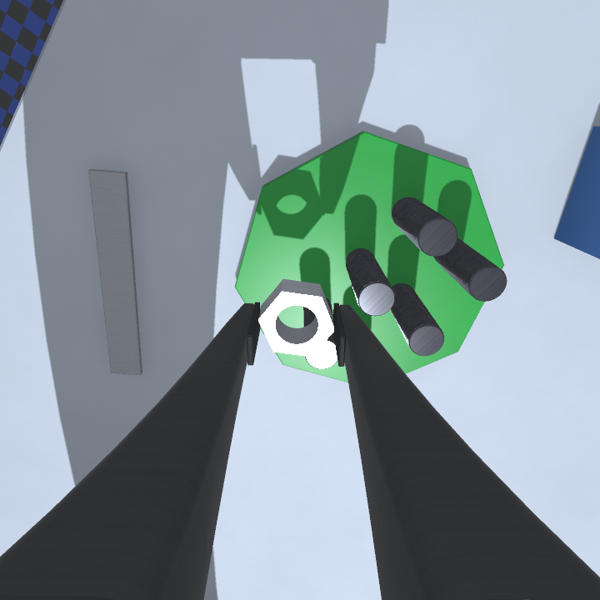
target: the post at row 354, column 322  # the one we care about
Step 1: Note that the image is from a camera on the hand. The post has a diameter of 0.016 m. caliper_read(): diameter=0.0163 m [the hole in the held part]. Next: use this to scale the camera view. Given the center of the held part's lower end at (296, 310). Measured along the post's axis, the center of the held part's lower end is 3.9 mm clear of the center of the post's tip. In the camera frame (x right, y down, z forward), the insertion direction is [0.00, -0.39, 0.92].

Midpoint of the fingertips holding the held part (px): (296, 315)
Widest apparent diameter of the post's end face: 33 px
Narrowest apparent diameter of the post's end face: 28 px
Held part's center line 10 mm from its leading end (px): (296, 321)
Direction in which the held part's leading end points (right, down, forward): [0.00, -0.39, 0.92]
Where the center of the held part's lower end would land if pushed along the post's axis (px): (297, 306)
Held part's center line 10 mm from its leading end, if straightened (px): (296, 321)
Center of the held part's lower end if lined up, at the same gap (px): (322, 359)

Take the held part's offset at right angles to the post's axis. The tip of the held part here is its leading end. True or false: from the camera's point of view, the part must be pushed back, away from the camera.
True

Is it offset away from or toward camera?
Toward
